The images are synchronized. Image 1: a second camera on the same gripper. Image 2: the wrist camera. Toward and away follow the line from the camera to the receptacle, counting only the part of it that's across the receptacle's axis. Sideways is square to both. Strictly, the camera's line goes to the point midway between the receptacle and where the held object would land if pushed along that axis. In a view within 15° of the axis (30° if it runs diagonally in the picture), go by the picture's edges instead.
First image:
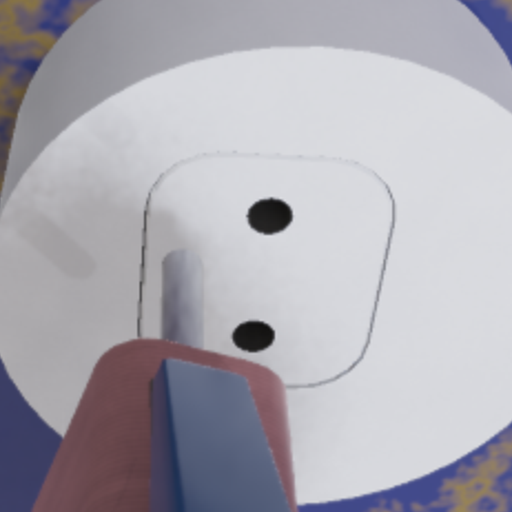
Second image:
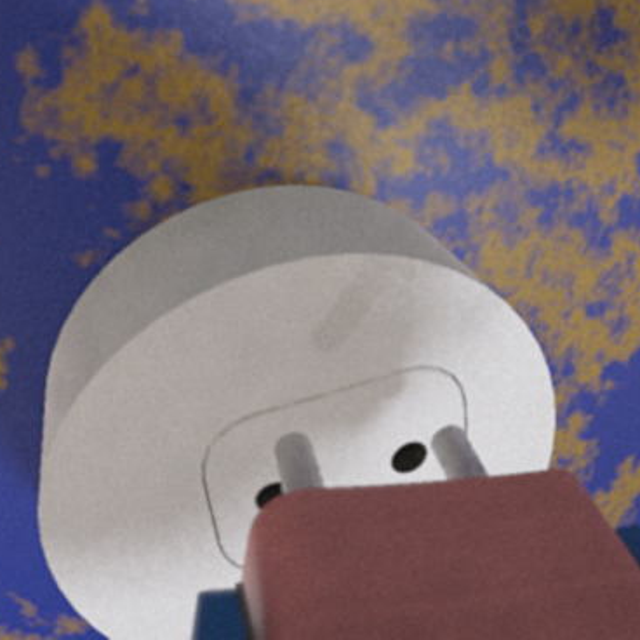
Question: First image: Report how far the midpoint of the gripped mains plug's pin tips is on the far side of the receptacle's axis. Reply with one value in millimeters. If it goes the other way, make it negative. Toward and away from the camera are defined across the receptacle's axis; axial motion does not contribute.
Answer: -3
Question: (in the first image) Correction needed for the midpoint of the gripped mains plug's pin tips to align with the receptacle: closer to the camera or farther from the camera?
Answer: farther
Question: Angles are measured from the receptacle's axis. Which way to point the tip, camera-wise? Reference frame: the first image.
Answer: Away from the camera.
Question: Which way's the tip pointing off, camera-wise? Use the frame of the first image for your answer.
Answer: Toward the camera.
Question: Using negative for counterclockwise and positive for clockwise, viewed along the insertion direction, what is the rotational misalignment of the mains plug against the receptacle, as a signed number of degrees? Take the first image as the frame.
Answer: +15°
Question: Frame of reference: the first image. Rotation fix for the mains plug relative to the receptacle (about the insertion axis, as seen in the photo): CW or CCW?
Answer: CCW
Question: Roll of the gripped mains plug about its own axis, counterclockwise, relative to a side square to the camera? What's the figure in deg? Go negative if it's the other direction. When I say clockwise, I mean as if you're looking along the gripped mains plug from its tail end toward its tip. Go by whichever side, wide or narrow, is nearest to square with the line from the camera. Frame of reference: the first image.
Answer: -17
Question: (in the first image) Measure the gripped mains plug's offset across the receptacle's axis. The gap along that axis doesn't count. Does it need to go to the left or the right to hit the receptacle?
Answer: right
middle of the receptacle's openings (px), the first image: [261, 278]
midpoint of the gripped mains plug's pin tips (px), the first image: [155, 318]
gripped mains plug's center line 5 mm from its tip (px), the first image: [154, 351]
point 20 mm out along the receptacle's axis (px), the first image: [273, 400]
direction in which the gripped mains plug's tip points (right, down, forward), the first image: [0.04, -0.60, 0.80]
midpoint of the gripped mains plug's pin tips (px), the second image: [371, 442]
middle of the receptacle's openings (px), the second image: [343, 478]
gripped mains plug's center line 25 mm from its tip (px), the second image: [431, 592]
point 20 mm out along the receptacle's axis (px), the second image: [388, 578]
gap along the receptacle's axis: 10 mm
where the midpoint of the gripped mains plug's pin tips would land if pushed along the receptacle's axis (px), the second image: [346, 397]
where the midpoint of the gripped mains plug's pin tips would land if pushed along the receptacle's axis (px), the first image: [156, 261]
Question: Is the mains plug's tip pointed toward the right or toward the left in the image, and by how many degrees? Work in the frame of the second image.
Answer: Toward the right, 4°
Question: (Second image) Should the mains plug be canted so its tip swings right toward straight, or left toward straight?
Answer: Left
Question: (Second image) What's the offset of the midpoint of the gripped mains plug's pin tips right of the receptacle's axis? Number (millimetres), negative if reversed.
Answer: +5
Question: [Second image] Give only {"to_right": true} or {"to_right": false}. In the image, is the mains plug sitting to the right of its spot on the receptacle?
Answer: {"to_right": true}
